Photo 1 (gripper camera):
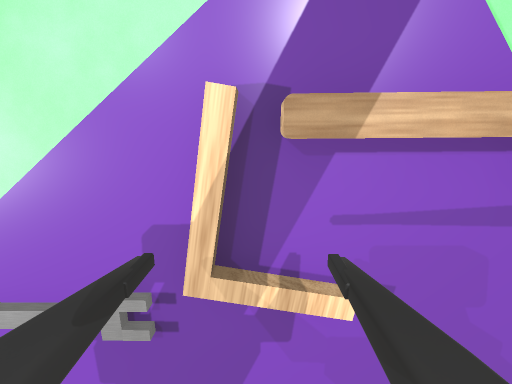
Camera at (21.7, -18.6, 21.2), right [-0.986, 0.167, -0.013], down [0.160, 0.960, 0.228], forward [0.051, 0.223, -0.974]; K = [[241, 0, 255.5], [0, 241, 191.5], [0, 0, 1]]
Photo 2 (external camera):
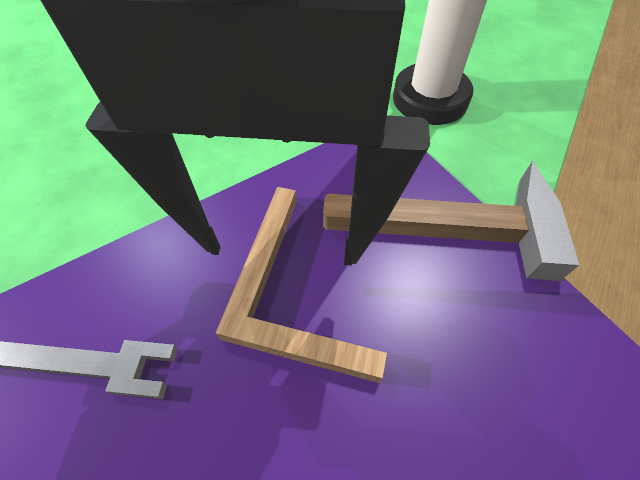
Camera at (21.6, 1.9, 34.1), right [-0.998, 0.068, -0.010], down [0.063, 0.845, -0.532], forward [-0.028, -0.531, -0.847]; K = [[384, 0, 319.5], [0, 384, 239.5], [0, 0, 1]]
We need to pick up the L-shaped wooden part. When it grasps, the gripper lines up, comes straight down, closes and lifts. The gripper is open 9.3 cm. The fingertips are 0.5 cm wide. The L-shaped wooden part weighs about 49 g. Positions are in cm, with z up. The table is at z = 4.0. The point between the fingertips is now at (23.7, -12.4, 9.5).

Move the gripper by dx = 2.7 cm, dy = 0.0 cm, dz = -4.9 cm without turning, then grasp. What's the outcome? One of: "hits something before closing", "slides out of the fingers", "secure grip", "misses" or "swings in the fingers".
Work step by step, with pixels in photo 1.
Open fingertips: (147, 232) and (272, 232)
Their height above the table: 0.6 cm
Way in: clear.
The fingers overlap it by 1.1 cm from their tips.
Width at the pads: 1.9 cm
Once gripped, the pads press on it about 10° from head-on.
Weight: about 49 g
Center of mass: (241, 240), 2.7 cm horizontally from the middle of where it's gripped
The pads can hold that.
Answer: secure grip
